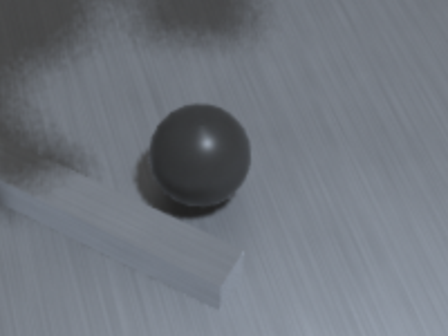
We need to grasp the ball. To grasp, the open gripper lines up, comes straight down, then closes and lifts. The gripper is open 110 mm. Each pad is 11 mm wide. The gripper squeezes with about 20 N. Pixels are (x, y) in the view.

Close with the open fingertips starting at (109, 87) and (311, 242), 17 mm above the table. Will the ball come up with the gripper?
Yes
